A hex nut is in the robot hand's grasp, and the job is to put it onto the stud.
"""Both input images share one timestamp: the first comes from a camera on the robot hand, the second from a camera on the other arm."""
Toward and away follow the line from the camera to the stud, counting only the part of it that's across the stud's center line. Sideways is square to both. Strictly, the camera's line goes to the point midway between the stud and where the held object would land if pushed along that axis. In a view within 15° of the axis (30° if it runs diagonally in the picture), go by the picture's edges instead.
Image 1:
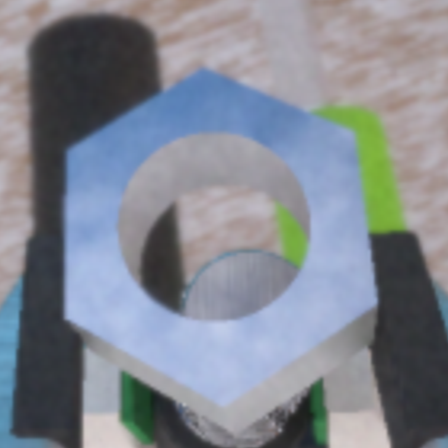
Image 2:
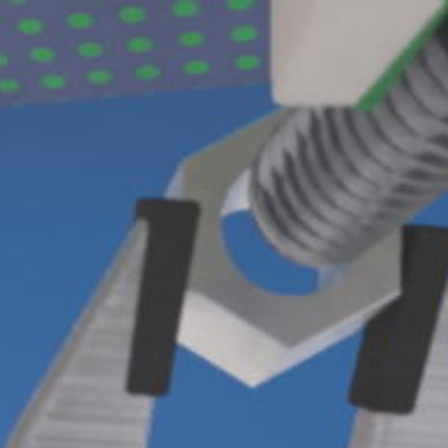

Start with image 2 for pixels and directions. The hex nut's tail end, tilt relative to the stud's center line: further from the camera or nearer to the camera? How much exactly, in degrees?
6° further

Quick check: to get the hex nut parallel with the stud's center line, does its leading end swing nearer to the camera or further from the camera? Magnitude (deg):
6° further

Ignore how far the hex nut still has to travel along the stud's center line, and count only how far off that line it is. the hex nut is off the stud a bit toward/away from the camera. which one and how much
away, 4.3 mm

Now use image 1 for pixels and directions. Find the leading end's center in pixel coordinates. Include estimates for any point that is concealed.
(225, 268)

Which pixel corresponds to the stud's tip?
(254, 322)

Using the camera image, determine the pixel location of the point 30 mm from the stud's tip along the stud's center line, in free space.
(285, 234)

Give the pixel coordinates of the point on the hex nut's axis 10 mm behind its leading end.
(216, 235)

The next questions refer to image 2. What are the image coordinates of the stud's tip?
(314, 197)

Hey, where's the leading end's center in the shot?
(292, 225)

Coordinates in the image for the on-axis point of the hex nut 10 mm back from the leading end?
(264, 260)

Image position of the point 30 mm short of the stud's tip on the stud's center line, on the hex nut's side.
(197, 304)

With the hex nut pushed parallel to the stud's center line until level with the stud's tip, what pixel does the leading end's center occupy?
(345, 177)

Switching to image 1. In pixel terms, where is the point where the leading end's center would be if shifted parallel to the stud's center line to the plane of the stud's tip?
(218, 297)
